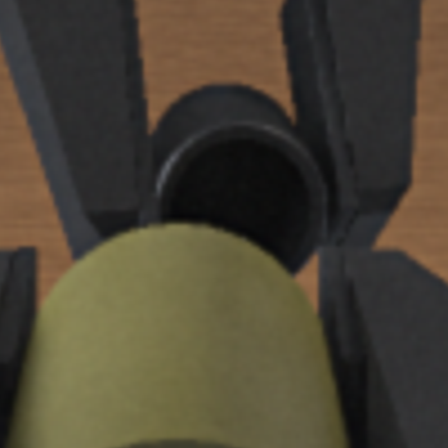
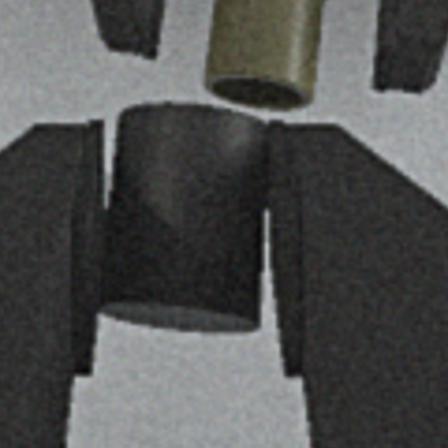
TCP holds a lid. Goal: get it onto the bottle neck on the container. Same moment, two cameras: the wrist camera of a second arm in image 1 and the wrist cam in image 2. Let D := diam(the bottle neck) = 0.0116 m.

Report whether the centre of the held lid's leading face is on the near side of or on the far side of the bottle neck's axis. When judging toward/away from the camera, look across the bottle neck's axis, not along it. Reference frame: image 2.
near side
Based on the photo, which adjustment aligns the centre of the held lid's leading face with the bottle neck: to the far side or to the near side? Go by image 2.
far side
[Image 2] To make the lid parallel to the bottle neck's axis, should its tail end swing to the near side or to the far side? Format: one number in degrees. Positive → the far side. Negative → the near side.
-2
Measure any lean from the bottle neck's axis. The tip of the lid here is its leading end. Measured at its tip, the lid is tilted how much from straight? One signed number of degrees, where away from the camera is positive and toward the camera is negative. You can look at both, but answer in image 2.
-2°
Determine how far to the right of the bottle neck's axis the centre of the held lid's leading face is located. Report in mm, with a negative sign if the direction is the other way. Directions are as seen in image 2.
-5.9
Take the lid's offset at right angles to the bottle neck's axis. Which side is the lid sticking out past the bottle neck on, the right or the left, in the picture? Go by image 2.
left
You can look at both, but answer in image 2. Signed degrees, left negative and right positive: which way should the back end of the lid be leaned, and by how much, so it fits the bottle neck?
-3°
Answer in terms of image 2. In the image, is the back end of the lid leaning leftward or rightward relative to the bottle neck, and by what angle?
Rightward, 3°
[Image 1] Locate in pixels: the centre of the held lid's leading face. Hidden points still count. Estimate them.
[240, 210]
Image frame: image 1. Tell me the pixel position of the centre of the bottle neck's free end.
[177, 295]
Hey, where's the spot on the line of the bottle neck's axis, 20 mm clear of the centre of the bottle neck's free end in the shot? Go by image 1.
[177, 222]
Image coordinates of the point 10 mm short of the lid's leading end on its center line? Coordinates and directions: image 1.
[231, 181]
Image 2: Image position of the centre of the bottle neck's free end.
[257, 93]
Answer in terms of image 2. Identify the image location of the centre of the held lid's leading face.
[194, 122]
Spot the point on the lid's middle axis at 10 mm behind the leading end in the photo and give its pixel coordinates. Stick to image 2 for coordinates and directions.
[185, 229]
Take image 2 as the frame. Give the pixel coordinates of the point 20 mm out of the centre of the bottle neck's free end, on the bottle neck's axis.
[232, 301]
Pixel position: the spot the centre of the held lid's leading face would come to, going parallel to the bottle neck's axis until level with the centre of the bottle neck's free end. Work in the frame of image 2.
[202, 68]
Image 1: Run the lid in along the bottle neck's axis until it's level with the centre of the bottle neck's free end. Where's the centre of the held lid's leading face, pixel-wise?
[242, 229]
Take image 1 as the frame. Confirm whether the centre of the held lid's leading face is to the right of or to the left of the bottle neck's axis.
right
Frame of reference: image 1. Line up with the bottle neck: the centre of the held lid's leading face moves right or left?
left
